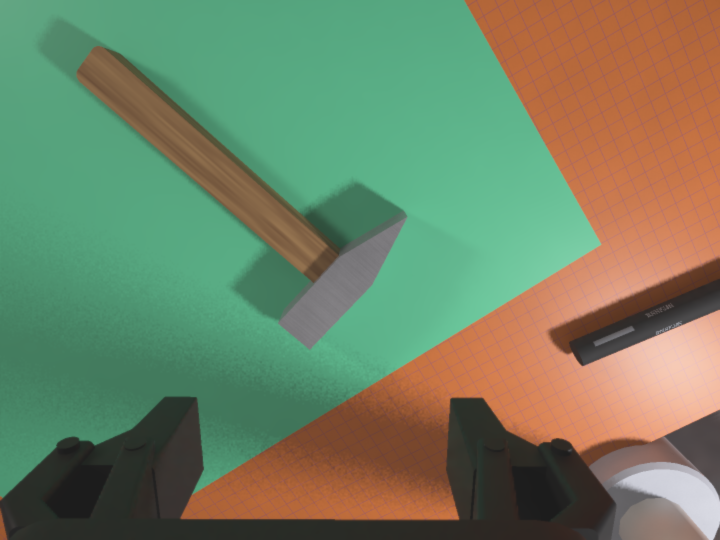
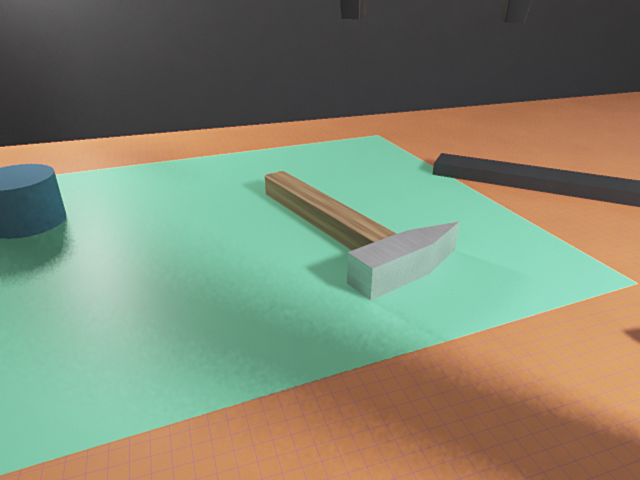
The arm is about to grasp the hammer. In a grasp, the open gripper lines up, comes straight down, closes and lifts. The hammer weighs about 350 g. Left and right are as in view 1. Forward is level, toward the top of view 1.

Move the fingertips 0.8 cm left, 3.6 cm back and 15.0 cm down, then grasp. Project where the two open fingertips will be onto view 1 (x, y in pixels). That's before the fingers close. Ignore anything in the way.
[271, 340] and [388, 340]

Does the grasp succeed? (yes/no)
no
